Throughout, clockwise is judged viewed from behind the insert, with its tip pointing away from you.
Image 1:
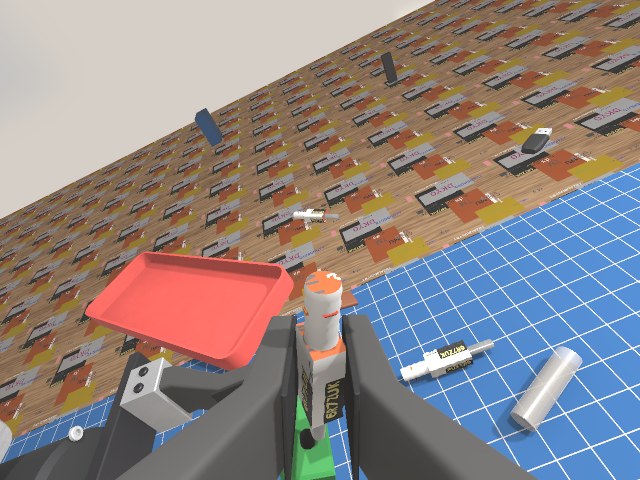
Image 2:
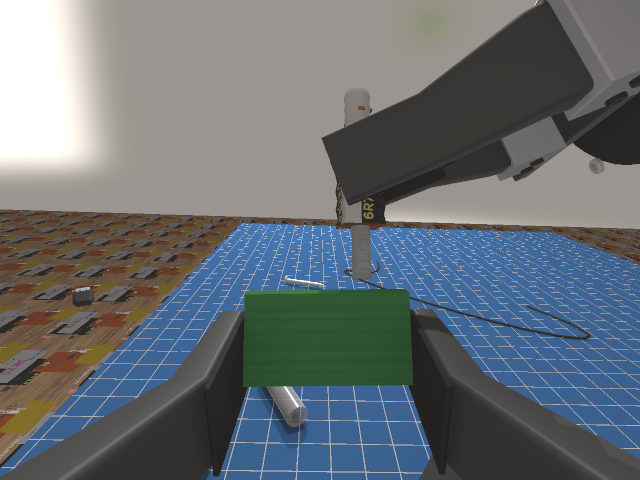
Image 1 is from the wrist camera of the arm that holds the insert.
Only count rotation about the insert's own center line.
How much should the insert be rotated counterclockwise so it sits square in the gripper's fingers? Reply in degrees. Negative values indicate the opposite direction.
-21
